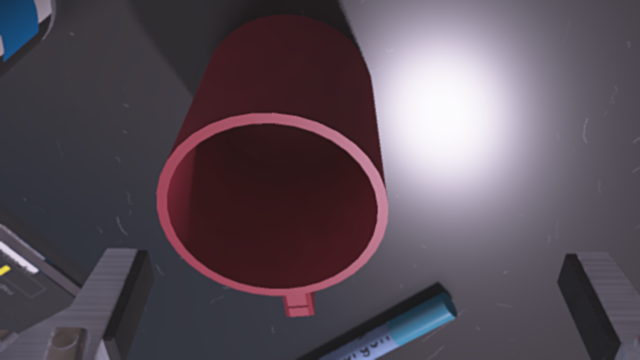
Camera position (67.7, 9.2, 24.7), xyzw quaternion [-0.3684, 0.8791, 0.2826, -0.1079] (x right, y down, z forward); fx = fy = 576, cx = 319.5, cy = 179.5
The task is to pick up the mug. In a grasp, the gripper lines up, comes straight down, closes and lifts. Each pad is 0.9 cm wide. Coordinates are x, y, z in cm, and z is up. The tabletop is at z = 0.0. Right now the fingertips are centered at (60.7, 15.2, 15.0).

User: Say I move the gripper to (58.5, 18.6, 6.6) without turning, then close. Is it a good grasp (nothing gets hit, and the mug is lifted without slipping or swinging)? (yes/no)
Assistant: no

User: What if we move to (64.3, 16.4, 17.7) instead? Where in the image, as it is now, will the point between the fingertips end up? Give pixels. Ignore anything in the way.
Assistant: (172, 298)

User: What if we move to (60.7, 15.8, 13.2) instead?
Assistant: (338, 227)

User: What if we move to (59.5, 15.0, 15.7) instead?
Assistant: (401, 310)
